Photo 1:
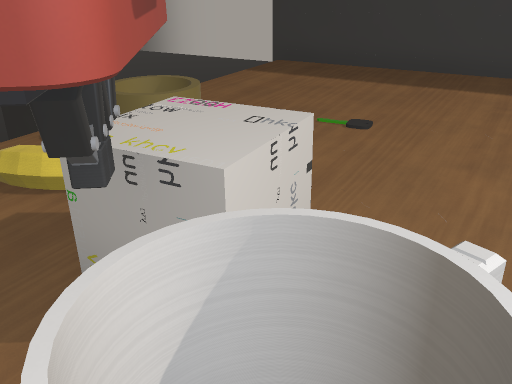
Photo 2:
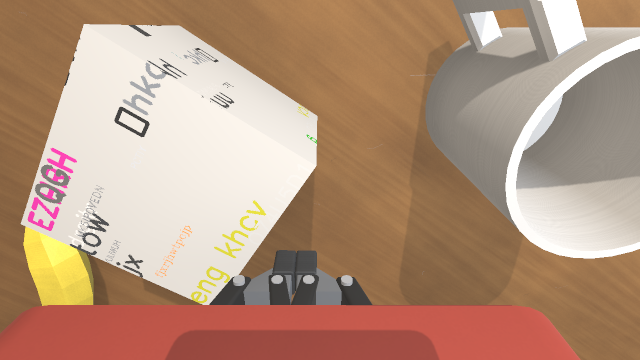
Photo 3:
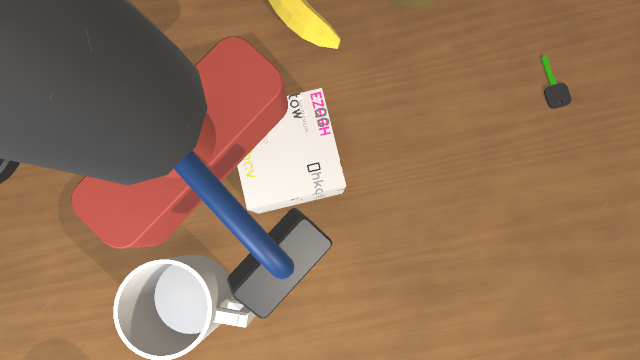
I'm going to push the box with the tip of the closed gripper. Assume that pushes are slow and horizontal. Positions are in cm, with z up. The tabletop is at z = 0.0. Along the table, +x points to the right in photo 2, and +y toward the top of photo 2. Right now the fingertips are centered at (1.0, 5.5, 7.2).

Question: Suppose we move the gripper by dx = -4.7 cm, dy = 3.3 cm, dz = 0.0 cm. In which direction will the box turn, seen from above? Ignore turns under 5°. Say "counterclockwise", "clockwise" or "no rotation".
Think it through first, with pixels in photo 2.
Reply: The push goes from (296, 261) to (182, 198).
In photo 2, it goes mostly left.
The center of mass is at (195, 160). Projected to the push's height, it's at (167, 190).
The push's line passes through the center of mass.
Pushing left, through the center of mass, slides it with almost no turn.
Answer: no rotation

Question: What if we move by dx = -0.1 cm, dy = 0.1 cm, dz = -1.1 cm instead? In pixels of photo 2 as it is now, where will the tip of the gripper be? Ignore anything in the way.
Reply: (295, 243)

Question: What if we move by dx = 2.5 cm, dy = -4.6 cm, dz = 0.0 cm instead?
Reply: (347, 330)

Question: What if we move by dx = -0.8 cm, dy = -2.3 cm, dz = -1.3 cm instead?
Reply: (284, 278)

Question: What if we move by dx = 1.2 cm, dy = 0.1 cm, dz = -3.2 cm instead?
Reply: (322, 221)

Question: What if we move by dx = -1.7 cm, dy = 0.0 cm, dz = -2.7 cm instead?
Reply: (268, 228)

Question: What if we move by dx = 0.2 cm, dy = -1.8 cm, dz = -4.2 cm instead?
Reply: (305, 239)

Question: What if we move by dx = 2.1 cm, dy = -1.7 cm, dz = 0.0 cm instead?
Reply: (340, 289)

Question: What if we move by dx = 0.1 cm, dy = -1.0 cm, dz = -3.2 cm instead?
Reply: (301, 238)
